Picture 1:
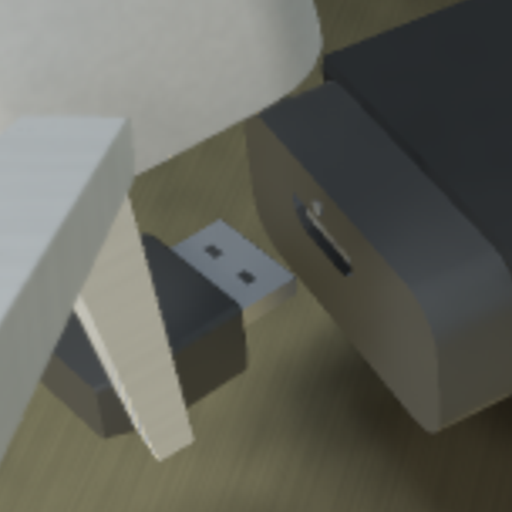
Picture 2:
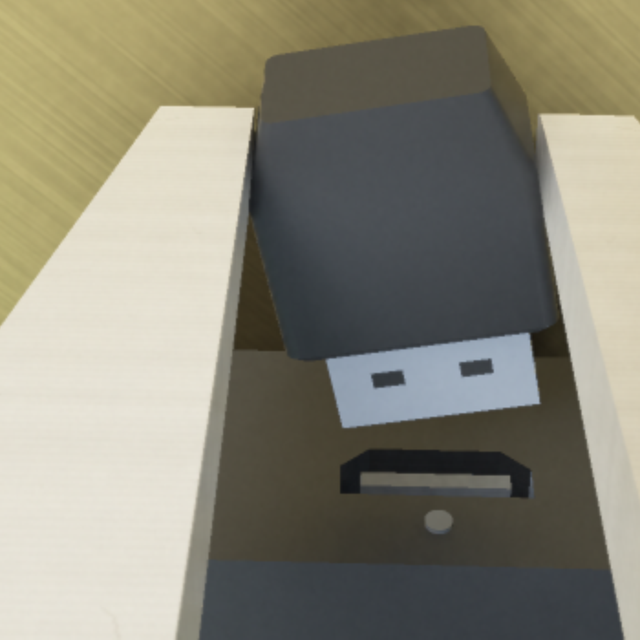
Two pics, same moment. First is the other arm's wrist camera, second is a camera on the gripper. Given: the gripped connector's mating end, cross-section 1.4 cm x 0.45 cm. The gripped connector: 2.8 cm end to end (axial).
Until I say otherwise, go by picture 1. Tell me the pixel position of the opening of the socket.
(322, 238)
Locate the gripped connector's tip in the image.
(260, 260)
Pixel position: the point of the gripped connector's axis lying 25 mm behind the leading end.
(83, 369)
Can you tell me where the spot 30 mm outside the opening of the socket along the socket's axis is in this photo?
(90, 341)
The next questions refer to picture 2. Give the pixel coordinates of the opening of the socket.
(436, 472)
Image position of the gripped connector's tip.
(440, 396)
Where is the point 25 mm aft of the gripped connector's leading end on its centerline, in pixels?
(381, 108)
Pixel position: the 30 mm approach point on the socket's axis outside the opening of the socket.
(457, 135)
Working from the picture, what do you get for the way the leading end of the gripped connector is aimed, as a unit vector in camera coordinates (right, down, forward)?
[0.18, 0.83, 0.53]
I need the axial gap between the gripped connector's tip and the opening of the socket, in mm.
8.4 mm
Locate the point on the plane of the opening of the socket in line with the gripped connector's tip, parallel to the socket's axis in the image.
(434, 482)
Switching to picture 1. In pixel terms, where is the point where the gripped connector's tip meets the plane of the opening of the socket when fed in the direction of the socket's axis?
(322, 233)
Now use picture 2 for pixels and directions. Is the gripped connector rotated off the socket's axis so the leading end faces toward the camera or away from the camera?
away
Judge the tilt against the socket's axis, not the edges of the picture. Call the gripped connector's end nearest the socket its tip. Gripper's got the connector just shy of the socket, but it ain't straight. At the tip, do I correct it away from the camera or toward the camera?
Toward
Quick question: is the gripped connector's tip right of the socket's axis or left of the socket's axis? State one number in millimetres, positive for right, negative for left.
0.0
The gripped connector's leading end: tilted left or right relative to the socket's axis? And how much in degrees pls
right, 11°
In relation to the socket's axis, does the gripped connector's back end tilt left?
yes
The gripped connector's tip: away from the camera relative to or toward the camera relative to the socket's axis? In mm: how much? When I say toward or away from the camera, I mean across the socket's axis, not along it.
toward, 1.0 mm
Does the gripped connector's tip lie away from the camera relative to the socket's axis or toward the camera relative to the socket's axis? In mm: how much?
toward, 1.0 mm
